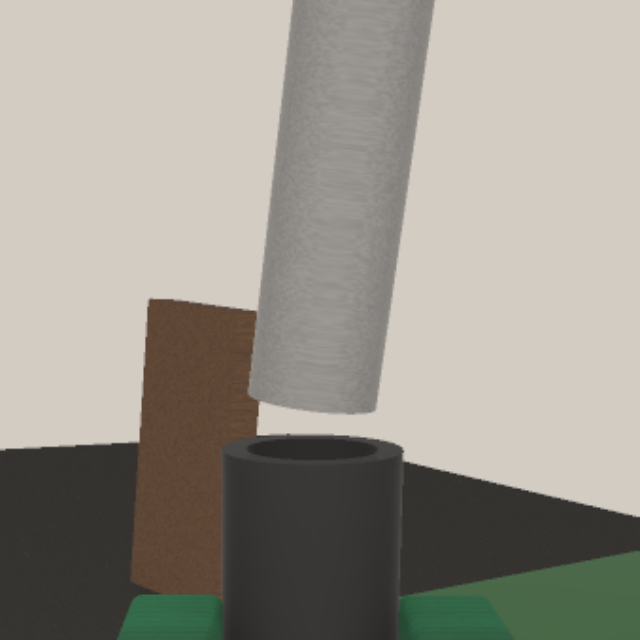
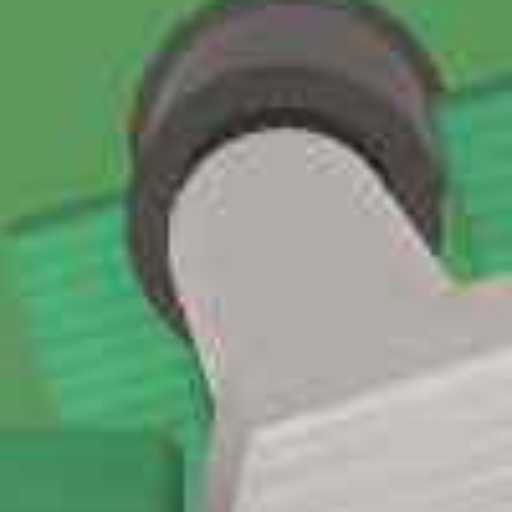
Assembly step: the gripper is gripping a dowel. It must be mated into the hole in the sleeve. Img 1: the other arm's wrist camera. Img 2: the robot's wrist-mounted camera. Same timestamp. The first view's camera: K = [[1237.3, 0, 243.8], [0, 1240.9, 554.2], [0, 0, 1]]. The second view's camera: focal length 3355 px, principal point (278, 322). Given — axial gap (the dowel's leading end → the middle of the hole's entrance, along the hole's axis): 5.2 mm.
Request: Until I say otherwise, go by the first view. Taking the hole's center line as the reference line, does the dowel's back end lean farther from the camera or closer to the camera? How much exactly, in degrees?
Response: 2° closer
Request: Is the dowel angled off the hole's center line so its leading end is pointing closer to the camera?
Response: no
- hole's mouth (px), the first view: (312, 448)
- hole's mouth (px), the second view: (284, 221)
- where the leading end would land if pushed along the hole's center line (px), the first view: (311, 448)
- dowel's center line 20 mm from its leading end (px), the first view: (336, 209)
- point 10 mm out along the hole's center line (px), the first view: (313, 356)
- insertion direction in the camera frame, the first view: [0.00, 0.97, 0.25]
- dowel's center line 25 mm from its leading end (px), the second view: (330, 335)
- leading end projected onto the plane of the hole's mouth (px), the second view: (284, 225)
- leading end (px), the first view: (312, 400)
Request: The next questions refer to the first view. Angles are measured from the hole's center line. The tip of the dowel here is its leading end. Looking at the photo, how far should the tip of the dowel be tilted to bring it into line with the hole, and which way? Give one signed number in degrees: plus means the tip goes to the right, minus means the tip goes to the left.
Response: 7°
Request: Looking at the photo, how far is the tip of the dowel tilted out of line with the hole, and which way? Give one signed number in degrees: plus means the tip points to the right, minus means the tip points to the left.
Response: -7°
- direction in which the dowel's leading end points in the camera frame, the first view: [-0.11, 0.95, 0.28]
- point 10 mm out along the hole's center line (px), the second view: (281, 254)
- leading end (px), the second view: (282, 242)
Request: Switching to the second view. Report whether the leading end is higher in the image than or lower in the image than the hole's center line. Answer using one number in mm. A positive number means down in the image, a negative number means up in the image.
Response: 0.2
